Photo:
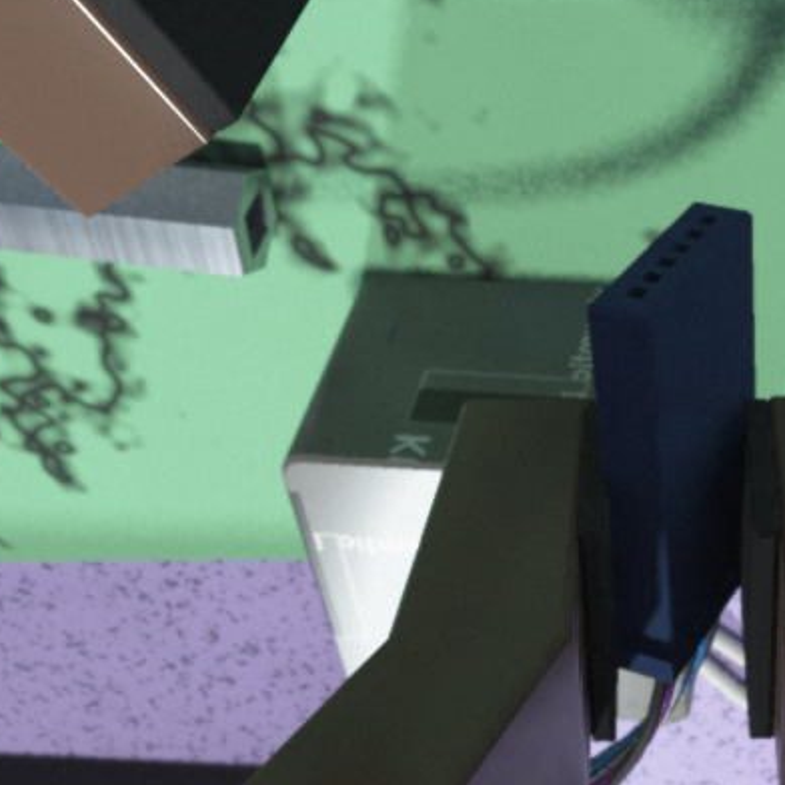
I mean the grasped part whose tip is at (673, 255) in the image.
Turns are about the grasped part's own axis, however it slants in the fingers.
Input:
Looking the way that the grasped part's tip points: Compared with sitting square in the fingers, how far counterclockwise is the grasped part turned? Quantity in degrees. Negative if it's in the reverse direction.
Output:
26
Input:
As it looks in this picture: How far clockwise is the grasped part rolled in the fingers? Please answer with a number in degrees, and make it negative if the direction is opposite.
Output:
26
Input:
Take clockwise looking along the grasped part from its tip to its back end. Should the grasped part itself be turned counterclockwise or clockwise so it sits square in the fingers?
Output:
counterclockwise
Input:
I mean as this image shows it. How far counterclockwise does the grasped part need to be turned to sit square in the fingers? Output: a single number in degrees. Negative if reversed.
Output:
26
